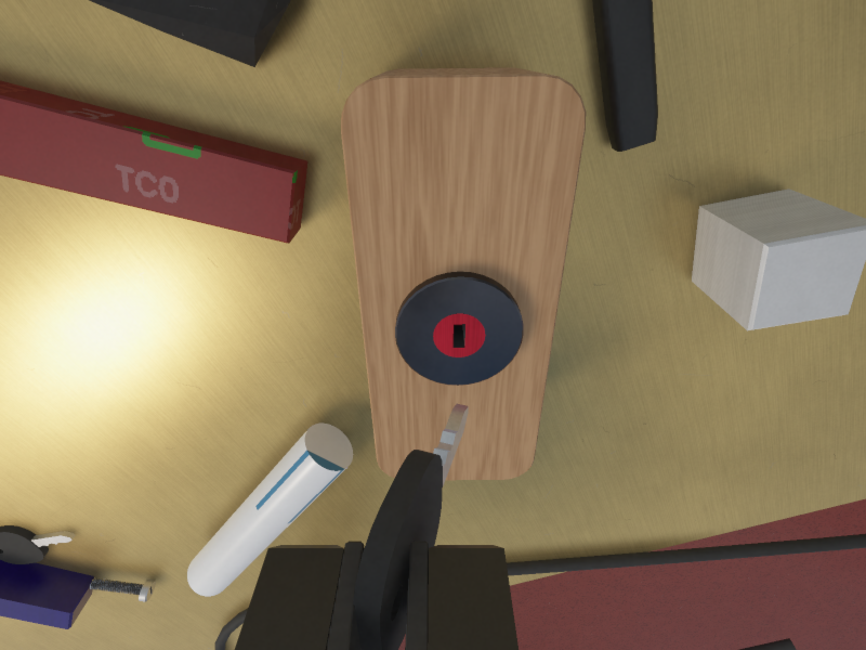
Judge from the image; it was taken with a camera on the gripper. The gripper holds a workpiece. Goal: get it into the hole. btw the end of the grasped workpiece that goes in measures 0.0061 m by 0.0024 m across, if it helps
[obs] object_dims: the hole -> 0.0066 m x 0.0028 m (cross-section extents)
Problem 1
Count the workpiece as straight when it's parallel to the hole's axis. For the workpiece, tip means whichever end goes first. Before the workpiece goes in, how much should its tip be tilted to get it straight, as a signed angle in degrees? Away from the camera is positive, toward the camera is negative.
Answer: -2.5°
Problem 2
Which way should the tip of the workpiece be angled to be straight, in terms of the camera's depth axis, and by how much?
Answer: Toward the camera, 2.5°
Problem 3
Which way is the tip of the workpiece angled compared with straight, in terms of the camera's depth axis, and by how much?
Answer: Away from the camera, 2.5°
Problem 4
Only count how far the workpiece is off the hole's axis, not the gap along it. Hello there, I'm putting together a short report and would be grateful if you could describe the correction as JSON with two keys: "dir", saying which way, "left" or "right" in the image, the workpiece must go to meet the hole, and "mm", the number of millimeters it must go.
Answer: {"dir": "right", "mm": 0.7}
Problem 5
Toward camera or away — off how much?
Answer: 3.1 mm away from the camera.
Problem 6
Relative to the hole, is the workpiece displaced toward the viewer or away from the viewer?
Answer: Away from the viewer
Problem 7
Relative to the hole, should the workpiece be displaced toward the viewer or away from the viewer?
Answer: Toward the viewer
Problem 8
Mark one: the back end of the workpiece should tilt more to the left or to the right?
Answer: right
